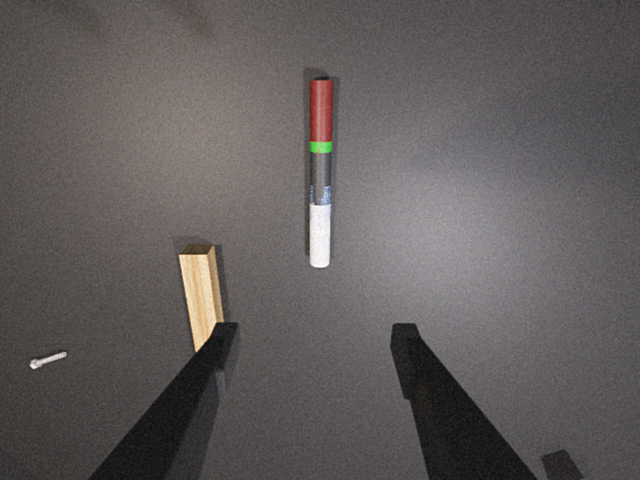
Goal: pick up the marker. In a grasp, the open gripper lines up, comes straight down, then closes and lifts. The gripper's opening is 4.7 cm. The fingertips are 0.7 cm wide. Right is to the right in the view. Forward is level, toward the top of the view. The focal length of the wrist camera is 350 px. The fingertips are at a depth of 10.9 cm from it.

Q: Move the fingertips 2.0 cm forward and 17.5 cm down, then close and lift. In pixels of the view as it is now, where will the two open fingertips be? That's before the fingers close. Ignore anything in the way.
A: [285, 159] and [348, 160]

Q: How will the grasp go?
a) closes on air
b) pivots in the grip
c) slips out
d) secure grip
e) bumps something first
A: d

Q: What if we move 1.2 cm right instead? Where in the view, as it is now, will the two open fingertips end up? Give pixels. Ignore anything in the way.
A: [279, 335] and [429, 336]

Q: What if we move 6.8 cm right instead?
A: [457, 333] and [606, 334]

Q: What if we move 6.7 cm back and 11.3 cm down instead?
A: [282, 304] and [351, 305]

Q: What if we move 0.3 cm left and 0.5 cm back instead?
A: [233, 347] and [380, 348]

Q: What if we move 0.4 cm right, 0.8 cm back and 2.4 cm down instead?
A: [264, 310] and [386, 310]

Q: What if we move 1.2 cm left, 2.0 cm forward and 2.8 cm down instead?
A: [217, 239] and [346, 241]

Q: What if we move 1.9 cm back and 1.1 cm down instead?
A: [251, 356] and [380, 357]

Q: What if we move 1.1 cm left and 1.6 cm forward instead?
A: [199, 290] and [359, 292]
